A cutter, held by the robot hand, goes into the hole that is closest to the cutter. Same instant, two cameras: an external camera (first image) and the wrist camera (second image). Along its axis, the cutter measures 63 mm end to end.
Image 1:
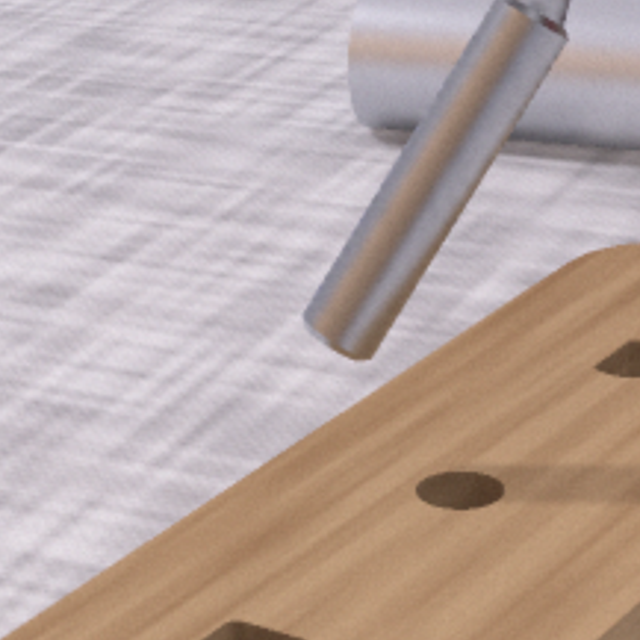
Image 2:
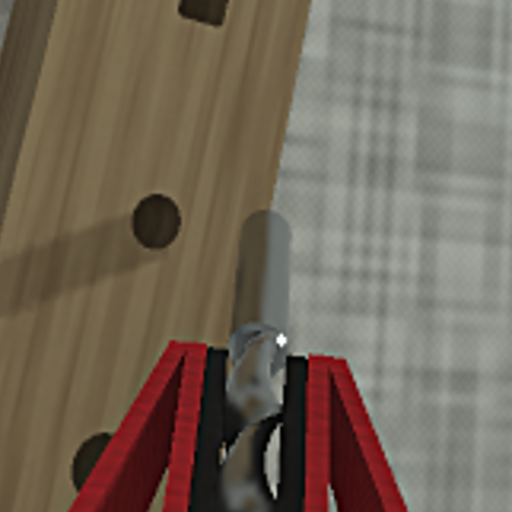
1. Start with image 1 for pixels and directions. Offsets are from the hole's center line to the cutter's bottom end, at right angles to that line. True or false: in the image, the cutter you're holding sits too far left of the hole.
True
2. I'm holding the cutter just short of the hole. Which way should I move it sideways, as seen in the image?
Right.
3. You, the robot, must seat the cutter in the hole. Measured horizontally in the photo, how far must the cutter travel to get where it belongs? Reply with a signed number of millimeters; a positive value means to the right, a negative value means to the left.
+8.9 mm
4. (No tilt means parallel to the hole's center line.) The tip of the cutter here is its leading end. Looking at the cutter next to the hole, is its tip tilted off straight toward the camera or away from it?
Its tip is tilted off toward the camera.
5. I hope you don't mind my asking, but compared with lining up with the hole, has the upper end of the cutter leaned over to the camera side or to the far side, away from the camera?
Far side
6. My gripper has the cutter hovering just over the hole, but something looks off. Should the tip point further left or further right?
Further right.
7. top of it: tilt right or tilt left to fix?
left
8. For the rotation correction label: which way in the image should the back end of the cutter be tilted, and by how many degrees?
Left, 32.7°
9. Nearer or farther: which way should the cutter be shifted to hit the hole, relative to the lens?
Nearer
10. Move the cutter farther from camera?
No
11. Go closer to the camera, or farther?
Closer.
